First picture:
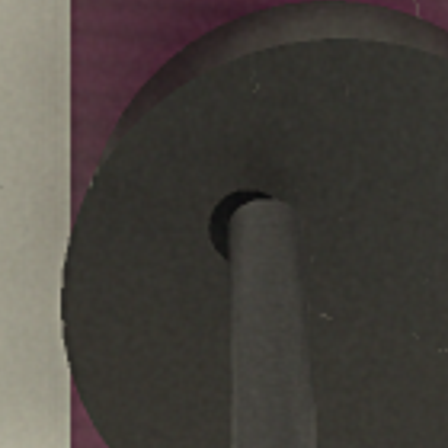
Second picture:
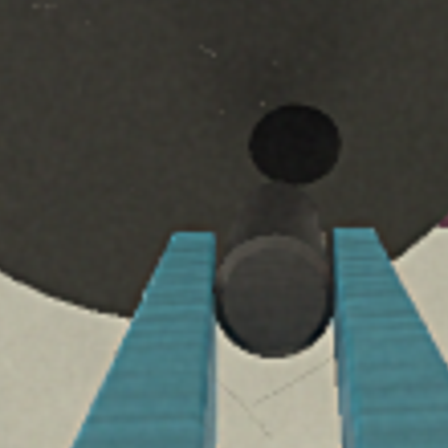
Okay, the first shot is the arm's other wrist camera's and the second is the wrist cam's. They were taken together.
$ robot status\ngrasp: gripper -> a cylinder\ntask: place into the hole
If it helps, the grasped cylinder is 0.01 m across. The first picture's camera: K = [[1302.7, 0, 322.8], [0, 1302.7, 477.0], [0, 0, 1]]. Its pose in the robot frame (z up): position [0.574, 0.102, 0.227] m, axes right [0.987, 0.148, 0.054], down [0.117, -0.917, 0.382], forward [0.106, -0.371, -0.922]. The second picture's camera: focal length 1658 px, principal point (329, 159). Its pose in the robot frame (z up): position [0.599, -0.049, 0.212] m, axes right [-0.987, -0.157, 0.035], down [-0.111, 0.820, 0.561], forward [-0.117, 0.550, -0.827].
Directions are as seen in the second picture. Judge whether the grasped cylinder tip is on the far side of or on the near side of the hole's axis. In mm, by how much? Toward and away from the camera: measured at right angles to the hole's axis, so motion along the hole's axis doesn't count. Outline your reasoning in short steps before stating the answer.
The second picture: tip at (277, 222), hole at (295, 145)
The first picture: tip at (265, 223), hole at (248, 228)
Let g be the gap along the axis, d the offset away from the second picture's camera, and s the offset to the right in the second picture
s ≈ -2.6 mm
In the second picture it looks 9.1 mm out along the axis: 0.47 g + 0.88 d + 0.01 s = 9.1
In the first picture it looks -0.8 mm out along the axis: 0.3 g - 0.95 d + 0.07 s = -0.8
Solving: g = 11.4 mm, d = 4.3 mm
Answer: 4.3 mm to the far side
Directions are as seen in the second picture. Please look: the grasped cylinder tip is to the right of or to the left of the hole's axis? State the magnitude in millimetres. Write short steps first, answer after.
Tip at (277, 222), hole at (295, 145)
Gap along the axis ≈ 11.4 mm
Pushed straight in, it lands at (275, 176)
Its miss has a component of 21.0 px left
Scale that way ≈ 7.99 px/mm
Offset = 21.0 / 7.99 = 2.6 mm
Answer: 2.6 mm left
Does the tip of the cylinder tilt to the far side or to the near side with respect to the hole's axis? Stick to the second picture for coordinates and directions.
Far side
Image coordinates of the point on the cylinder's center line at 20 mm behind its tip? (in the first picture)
(270, 332)
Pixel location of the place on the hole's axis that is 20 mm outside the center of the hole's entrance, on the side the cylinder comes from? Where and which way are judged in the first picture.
(247, 275)
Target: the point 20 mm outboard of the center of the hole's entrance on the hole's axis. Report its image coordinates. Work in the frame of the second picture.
(300, 227)
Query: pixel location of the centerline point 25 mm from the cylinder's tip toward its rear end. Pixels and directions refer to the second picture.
(276, 244)
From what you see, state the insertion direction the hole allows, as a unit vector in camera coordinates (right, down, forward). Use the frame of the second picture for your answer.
[-0.04, -0.47, 0.88]
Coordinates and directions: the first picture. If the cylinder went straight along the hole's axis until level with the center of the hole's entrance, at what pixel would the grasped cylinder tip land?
(265, 198)
